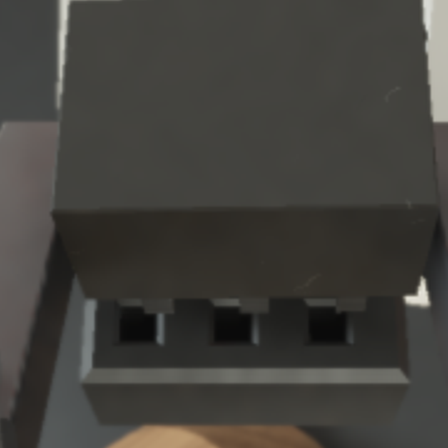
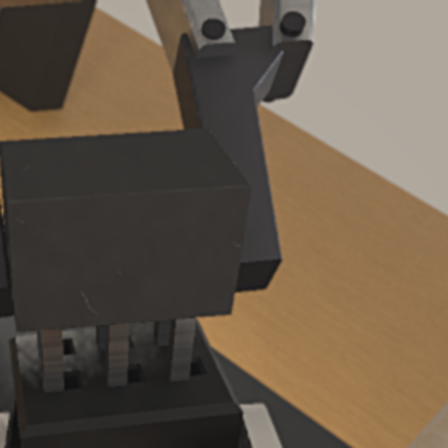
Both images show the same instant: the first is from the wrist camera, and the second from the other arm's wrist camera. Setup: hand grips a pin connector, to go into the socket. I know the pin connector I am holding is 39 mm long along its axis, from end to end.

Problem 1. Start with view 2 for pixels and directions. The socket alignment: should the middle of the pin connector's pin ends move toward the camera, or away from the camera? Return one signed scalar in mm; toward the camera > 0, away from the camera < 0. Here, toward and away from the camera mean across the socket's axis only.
-3.0

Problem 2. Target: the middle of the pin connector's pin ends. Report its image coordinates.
(110, 362)

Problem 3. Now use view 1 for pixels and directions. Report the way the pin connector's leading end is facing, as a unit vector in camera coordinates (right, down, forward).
[0.03, 0.45, 0.89]

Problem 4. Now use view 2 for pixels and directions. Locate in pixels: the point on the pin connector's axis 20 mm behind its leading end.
(113, 269)

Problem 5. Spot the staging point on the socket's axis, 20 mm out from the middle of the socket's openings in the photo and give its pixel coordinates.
(121, 263)

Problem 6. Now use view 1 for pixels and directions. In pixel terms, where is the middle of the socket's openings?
(233, 277)

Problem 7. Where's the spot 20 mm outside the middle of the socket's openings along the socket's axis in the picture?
(231, 212)

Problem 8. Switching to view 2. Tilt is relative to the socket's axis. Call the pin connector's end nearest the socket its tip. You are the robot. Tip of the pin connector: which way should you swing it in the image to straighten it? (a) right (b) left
a

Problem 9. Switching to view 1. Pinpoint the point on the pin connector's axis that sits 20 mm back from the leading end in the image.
(250, 184)

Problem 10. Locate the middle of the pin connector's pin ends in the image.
(254, 255)

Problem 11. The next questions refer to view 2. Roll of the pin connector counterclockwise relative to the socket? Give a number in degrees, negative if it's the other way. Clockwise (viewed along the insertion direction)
0.0

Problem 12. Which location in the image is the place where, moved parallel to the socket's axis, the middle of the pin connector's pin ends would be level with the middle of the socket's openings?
(110, 365)

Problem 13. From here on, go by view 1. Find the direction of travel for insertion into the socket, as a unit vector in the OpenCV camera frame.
[0.00, 0.42, 0.91]

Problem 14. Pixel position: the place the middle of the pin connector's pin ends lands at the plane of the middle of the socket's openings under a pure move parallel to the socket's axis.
(254, 258)

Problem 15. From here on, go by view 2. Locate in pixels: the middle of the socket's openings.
(121, 357)
